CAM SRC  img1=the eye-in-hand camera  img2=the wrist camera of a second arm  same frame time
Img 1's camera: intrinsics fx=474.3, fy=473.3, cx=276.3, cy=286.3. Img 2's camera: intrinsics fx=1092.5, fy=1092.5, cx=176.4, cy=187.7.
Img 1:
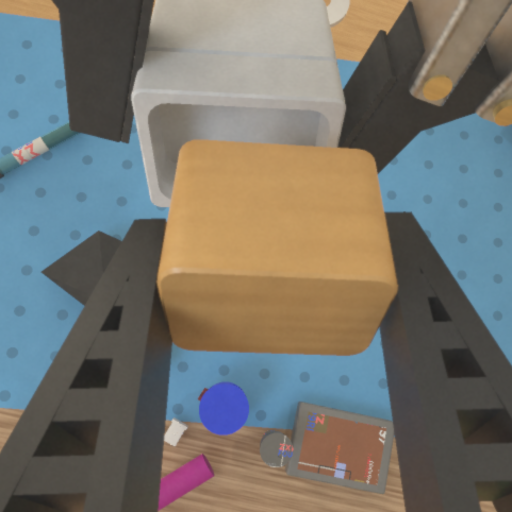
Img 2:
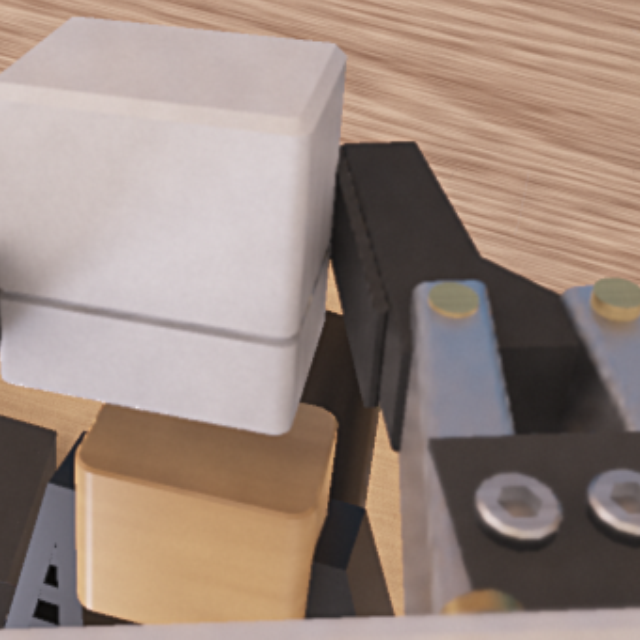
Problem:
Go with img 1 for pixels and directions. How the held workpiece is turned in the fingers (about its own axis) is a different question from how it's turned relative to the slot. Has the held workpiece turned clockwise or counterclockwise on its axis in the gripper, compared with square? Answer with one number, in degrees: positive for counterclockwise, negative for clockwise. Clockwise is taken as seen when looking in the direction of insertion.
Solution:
-5
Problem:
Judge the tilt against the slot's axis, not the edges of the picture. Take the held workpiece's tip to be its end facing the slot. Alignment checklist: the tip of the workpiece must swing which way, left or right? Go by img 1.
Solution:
left
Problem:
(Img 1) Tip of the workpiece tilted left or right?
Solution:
Right
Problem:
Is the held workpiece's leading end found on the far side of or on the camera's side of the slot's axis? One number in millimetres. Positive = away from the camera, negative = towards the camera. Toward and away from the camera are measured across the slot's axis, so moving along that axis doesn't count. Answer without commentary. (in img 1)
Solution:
-1.7
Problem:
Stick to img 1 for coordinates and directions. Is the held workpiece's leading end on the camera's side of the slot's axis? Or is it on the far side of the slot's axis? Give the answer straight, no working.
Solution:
camera's side
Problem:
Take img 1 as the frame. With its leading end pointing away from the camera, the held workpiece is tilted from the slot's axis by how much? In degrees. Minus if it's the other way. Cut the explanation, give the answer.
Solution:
-1
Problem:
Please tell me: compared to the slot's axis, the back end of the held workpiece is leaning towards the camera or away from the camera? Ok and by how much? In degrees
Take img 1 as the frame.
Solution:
away, 1 deg
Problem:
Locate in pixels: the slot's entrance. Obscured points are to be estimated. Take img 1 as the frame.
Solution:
[239, 160]
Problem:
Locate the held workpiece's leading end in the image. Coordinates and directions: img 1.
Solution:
[274, 194]
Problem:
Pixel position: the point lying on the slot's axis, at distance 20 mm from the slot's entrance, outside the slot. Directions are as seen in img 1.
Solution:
[237, 247]
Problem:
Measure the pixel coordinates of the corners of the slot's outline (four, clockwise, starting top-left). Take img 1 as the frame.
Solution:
[144, 102], [333, 111], [314, 206], [161, 200]
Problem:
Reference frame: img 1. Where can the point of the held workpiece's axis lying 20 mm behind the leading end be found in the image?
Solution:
[274, 298]
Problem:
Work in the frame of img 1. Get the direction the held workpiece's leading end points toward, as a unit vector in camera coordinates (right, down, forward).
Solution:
[0.00, -0.82, 0.57]
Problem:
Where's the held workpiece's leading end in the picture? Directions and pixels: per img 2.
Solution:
[209, 435]
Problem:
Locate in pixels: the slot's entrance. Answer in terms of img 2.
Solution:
[169, 347]
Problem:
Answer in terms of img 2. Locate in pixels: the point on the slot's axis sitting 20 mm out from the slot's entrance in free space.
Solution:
[168, 478]
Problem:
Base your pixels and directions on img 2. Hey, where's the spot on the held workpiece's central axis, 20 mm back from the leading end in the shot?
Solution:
[202, 556]
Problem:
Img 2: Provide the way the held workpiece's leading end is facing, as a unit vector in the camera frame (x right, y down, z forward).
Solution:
[0.03, -0.88, -0.47]
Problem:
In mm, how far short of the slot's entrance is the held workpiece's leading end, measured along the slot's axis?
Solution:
10.3 mm
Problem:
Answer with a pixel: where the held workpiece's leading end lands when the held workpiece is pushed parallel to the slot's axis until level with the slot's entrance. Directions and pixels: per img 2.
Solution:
[212, 365]
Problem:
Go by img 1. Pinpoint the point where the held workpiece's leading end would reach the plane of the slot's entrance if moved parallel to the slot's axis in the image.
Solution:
[273, 152]
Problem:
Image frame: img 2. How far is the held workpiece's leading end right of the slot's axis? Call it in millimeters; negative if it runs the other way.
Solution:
+5.1
